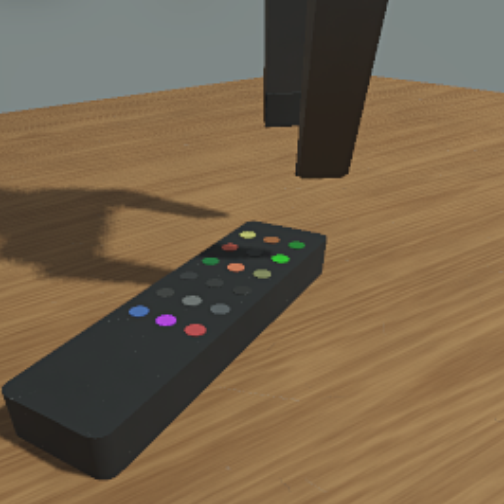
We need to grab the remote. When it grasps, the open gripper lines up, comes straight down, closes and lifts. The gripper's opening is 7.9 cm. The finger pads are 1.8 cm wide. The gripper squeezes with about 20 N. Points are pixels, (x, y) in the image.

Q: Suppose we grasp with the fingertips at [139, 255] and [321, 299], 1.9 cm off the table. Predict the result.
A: The fingers miss it, and close on air.
